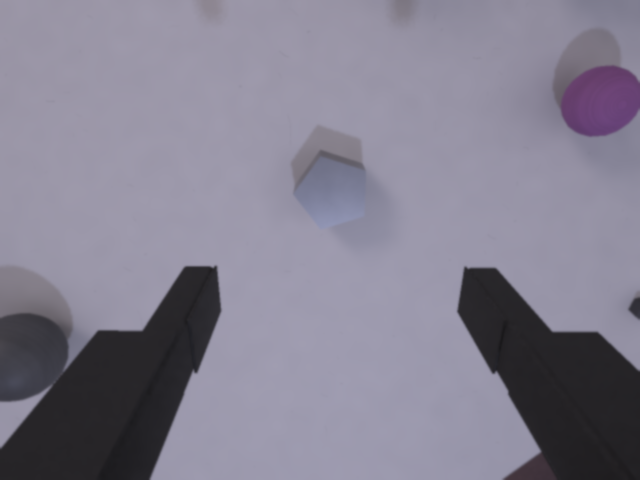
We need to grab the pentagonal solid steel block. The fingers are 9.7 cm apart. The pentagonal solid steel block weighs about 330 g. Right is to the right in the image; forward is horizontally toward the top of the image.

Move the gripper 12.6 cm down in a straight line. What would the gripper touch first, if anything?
Nothing
